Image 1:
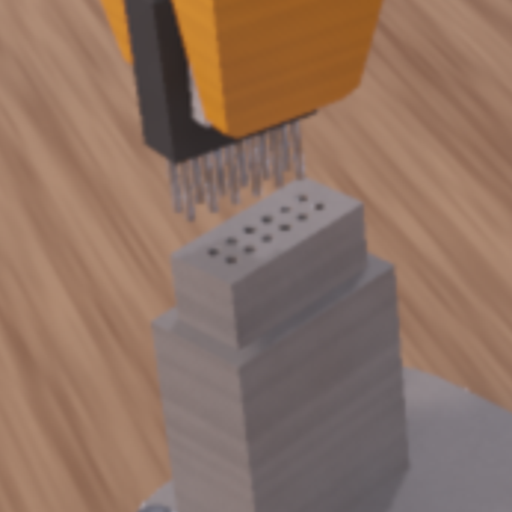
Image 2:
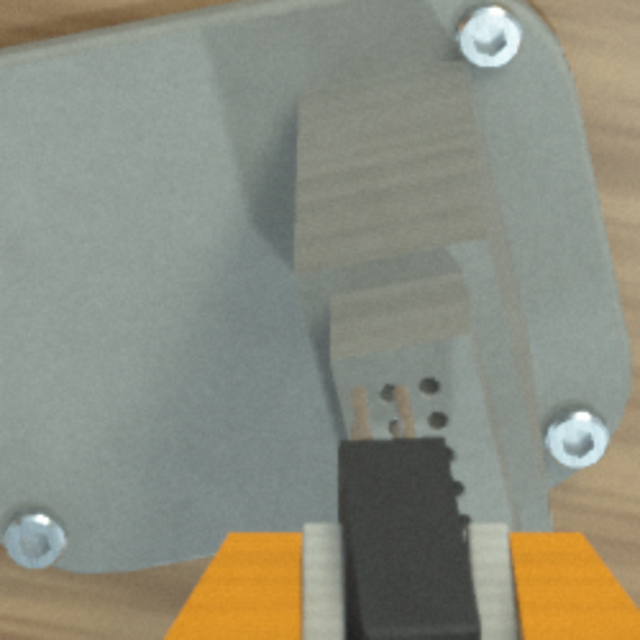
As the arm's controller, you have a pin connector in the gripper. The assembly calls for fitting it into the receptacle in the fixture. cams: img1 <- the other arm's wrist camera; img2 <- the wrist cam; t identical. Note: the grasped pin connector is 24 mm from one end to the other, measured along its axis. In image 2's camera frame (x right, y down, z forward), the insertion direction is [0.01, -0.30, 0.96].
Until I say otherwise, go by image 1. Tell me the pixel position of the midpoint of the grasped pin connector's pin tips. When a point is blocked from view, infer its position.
(240, 194)
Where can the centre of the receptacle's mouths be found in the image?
(267, 228)
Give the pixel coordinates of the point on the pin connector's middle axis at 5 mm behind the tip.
(234, 149)
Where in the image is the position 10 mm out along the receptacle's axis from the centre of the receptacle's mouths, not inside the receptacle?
(258, 144)
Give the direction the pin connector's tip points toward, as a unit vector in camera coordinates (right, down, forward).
[0.09, 0.90, 0.43]
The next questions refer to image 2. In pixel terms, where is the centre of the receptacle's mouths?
(430, 477)
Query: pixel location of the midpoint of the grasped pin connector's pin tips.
(378, 483)
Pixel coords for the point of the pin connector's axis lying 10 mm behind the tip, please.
(394, 587)
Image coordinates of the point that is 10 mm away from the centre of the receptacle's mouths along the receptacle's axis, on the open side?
(435, 572)
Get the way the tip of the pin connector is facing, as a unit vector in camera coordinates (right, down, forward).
[-0.07, -0.32, 0.94]
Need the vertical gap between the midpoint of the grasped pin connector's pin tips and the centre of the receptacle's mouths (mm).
7.6 mm
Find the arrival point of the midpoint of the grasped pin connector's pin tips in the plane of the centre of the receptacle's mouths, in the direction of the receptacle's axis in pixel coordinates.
(377, 413)
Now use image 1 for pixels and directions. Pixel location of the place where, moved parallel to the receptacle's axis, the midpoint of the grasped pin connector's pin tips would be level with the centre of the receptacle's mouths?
(247, 258)
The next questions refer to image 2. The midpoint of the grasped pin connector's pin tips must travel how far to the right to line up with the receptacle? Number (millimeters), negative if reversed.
3.2
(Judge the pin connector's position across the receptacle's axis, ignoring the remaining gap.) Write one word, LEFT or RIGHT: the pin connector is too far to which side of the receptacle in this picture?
LEFT
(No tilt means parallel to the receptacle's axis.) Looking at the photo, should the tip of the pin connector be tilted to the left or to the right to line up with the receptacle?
To the right.
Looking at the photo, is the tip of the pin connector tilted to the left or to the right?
To the left.
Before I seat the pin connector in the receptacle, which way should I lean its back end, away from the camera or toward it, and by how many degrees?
Toward the camera, by 2 degrees.
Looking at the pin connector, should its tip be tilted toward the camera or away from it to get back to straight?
away
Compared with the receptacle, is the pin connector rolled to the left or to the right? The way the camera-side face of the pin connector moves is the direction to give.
right
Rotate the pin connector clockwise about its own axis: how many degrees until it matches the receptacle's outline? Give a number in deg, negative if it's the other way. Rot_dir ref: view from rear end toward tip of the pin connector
-12
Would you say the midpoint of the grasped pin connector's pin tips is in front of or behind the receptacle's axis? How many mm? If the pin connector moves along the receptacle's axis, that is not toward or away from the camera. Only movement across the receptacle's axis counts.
in front, 4.8 mm
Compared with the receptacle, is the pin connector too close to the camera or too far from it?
Too close
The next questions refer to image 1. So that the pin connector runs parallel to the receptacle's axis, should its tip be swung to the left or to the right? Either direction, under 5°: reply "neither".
neither
